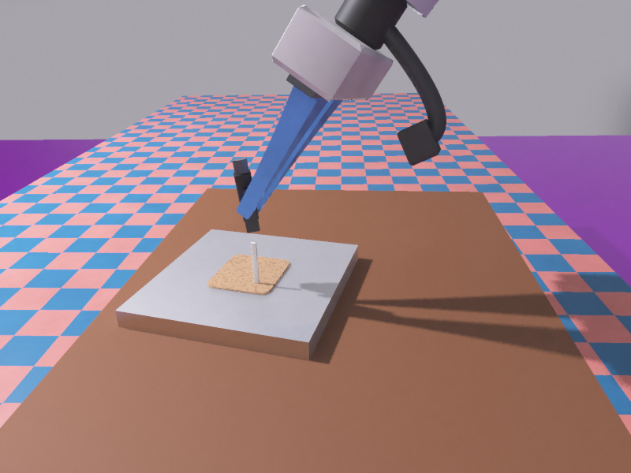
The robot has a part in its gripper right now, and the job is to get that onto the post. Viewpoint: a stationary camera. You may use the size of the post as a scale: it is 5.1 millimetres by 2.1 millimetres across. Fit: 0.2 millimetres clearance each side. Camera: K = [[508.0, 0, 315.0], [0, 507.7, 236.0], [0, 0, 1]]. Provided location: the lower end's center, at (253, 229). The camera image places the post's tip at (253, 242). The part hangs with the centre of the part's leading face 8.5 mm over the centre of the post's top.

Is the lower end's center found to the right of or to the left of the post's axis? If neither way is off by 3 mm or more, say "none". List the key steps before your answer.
Lower end at (253, 229), post at (253, 242)
Gap along the axis ≈ 8.5 mm
Pushed straight on, it lands at (253, 238)
Its miss has a component of 0.7 px to the right
Scale that way ≈ 1.11 px/mm
Offset = 0.7 / 1.11 = 0.6 mm
So: none
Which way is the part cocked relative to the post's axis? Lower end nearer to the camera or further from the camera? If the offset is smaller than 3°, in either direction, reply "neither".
Further
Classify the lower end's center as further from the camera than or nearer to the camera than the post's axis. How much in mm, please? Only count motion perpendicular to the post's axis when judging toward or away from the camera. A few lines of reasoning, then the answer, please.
Lower end at (253, 229), post at (253, 242)
Gap along the axis ≈ 8.5 mm
Pushed straight on, it lands at (253, 238)
Its miss has a component of 4.0 px further from the camera
Scale that way ≈ 0.46 px/mm
Offset = 4.0 / 0.46 = 8.7 mm
So: 8.7 mm further
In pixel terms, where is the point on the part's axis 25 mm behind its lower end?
(248, 205)
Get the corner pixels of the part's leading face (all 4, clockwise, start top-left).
(246, 228), (259, 226), (260, 231), (247, 233)
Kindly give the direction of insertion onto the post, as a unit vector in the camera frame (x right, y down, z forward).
[0.02, 0.91, 0.42]
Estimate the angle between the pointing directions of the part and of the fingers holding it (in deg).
38
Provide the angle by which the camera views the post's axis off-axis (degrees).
65
